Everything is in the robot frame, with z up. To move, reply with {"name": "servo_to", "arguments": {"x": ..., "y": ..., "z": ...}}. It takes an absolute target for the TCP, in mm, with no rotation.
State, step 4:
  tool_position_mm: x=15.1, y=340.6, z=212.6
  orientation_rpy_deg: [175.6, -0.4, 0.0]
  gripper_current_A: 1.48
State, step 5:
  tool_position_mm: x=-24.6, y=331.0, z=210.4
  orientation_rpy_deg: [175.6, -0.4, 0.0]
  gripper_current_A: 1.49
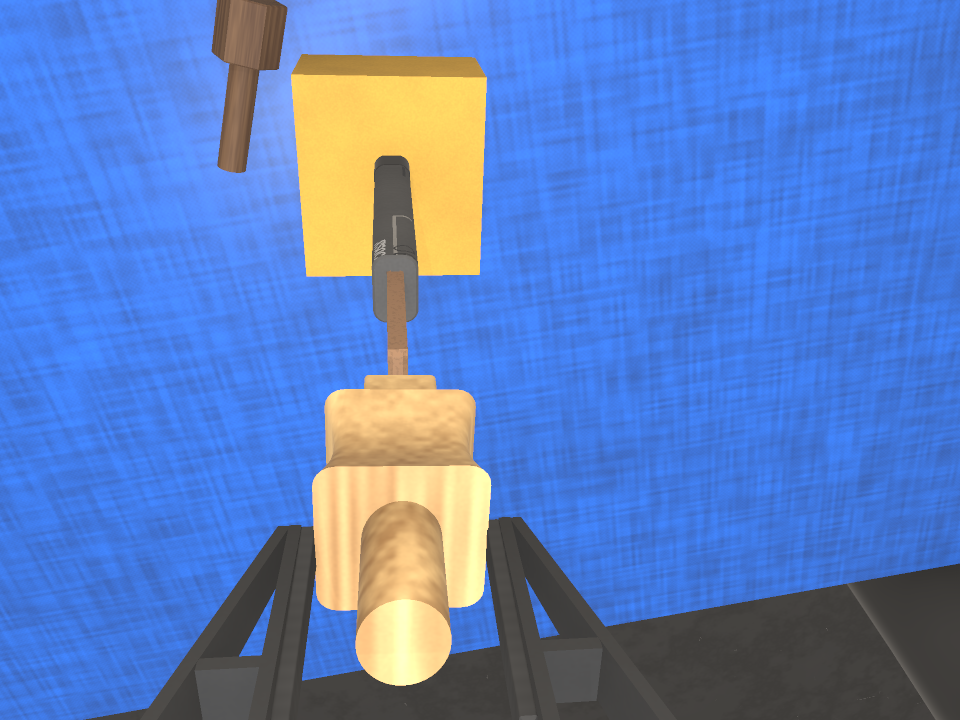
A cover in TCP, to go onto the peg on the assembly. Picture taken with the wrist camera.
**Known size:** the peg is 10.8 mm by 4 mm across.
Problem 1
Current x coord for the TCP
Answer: -24.6 mm
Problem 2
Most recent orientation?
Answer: [175.6, -0.4, 0.0]
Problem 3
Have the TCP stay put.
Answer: {"name": "servo_to", "arguments": {"x": -24.6, "y": 331.0, "z": 210.4}}
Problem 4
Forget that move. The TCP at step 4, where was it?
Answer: x=15.1, y=340.6, z=212.6
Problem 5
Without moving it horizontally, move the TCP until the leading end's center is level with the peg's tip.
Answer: {"name": "servo_to", "arguments": {"x": -24.6, "y": 331.0, "z": 200.8}}
